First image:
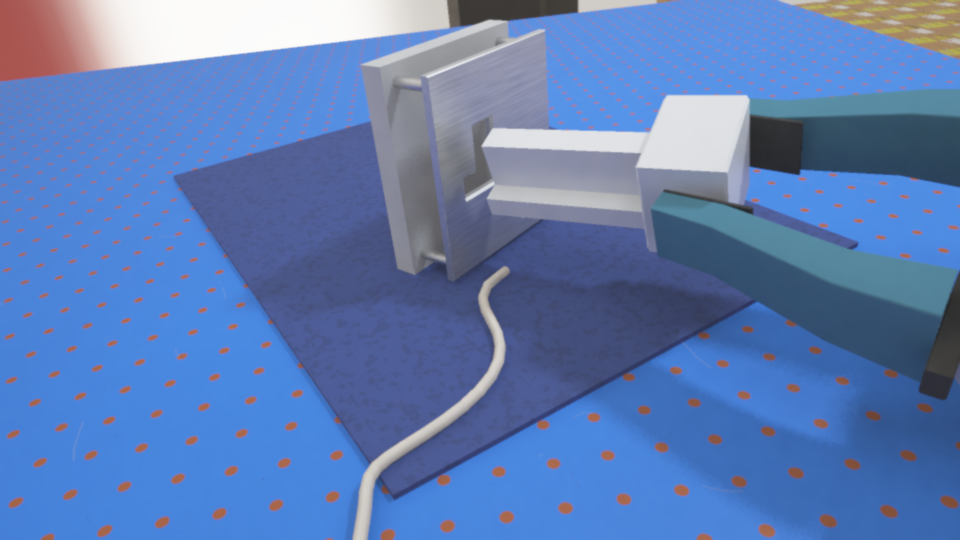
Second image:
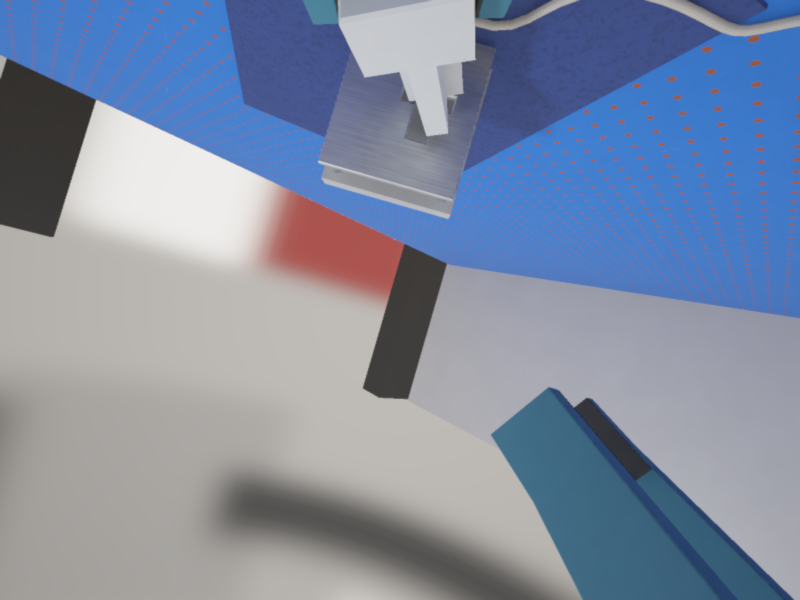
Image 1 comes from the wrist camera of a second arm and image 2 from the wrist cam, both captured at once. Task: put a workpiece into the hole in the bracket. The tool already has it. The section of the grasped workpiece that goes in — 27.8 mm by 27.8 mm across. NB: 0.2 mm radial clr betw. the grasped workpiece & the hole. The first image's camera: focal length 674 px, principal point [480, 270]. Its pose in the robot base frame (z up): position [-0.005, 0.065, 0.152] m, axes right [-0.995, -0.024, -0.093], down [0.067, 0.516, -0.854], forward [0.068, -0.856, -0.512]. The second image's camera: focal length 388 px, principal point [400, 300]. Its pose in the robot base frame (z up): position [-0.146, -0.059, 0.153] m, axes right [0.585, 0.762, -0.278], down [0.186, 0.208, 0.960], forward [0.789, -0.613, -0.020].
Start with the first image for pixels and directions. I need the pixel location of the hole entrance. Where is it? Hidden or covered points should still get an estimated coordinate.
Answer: [485, 155]

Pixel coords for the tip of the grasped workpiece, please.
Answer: [496, 165]

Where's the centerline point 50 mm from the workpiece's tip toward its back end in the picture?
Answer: [617, 172]

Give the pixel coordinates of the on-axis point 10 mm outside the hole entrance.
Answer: [504, 159]

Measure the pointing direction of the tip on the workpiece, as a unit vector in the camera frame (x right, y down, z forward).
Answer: [-0.87, -0.12, 0.47]

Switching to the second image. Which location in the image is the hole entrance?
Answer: [423, 115]

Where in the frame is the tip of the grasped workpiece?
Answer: [436, 108]

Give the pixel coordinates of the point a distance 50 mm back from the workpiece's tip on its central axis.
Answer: [422, 42]

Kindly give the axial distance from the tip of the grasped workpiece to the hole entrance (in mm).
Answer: 11 mm

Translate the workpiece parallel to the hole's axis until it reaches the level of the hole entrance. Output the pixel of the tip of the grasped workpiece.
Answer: [434, 118]

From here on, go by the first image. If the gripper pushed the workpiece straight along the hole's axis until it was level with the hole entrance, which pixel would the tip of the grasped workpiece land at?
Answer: [475, 160]

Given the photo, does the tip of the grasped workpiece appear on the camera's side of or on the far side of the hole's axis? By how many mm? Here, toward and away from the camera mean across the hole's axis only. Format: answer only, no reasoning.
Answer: Camera's side, 6 mm

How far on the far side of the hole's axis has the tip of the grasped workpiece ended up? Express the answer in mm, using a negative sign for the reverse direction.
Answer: -6

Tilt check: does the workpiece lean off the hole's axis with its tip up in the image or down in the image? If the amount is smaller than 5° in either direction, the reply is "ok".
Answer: Down

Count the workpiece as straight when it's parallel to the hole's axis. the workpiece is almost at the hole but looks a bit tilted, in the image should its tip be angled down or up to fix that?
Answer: its tip should be angled up.

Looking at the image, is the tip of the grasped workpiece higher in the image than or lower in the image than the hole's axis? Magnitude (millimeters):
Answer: Lower, 3 mm

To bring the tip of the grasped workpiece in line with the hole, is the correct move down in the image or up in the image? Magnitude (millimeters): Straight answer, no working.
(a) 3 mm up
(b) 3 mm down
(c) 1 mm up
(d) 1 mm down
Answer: a

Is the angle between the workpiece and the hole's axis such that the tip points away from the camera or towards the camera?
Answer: Towards

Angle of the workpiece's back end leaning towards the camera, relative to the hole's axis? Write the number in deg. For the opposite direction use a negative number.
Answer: -8

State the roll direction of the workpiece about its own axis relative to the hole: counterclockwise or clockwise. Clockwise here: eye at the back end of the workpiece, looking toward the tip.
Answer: Counterclockwise

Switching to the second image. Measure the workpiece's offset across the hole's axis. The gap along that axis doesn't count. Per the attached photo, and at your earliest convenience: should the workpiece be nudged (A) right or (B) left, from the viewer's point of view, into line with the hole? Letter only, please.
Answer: B

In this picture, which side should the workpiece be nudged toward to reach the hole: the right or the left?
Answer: It should be nudged toward the left.
